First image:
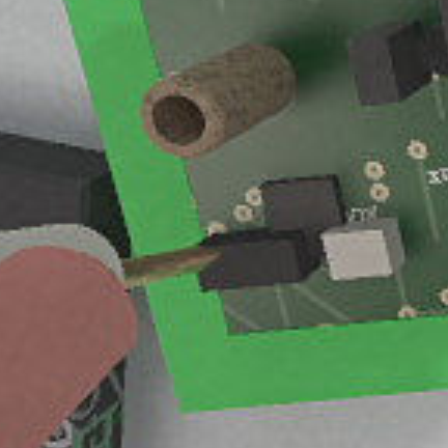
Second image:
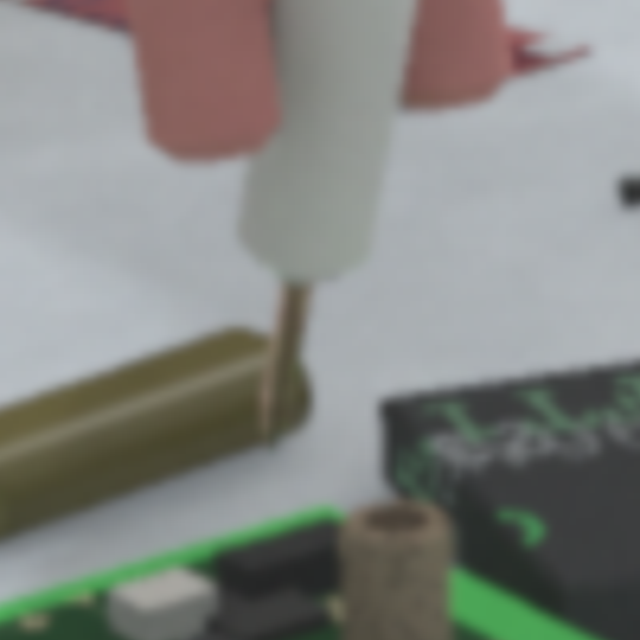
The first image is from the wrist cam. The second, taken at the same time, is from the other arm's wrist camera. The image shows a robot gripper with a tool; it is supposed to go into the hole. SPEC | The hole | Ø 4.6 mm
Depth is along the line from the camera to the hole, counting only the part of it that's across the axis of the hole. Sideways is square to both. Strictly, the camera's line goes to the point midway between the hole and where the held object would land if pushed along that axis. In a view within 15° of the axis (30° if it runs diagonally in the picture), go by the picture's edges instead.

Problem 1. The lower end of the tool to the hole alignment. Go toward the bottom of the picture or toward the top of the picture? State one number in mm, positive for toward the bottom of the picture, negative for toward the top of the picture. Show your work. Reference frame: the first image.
Tip at [220, 253], hole at [178, 120]
Gap along the axis ≈ 1.7 mm
Pushed straight in, it lands at [231, 245]
Its miss has a component of 135.1 px toward the bottom of the picture
Scale that way ≈ 11.8 px/mm
Offset = 135.1 / 11.8 = 11.4 mm
Final answer: -11.4
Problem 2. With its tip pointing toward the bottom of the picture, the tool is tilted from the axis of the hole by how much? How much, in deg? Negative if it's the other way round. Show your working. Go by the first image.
Tip at [220, 253]
10 mm back along its center line: [138, 271]
If it were straight, that would be at [142, 309]
The difference has a component of 35.2 px toward the top of the picture
At about 13.06 px/mm, that's 35.2 / 13.06 = 2.7 mm
Its rear end leans asin(2.7 / 10) = 16° that way, so its tip points toward the bottom of the picture
Final answer: 16
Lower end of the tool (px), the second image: [270, 450]
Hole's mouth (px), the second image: [394, 519]
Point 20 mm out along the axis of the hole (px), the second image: [387, 233]
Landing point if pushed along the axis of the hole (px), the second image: [271, 474]
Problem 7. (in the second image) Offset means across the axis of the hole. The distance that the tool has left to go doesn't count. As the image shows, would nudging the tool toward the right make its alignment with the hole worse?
No
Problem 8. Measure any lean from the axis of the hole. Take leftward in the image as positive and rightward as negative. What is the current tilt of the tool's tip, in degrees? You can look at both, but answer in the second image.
9°
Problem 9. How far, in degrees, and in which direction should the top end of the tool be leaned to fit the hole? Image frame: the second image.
9° to the left
